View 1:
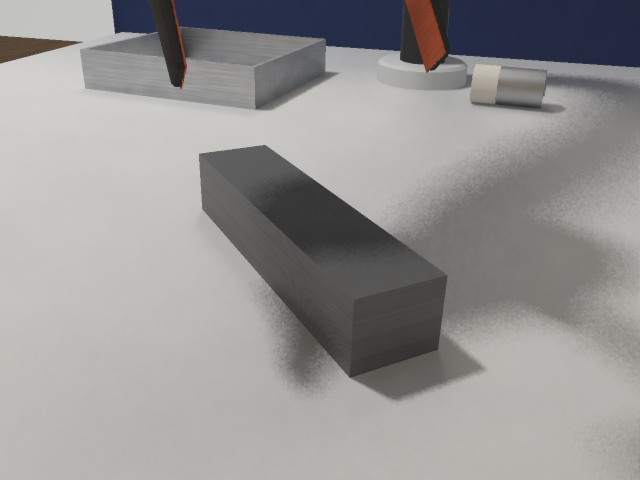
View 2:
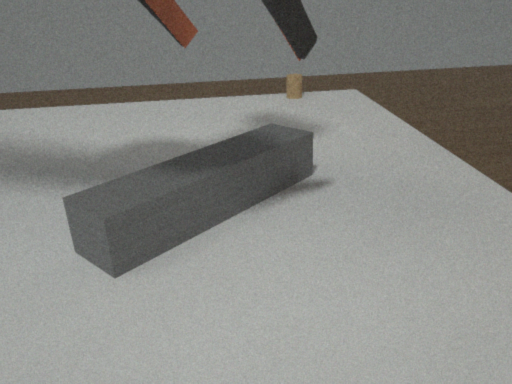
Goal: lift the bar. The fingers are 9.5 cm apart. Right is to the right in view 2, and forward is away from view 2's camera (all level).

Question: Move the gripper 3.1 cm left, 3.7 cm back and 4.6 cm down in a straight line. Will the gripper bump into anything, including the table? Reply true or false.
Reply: false
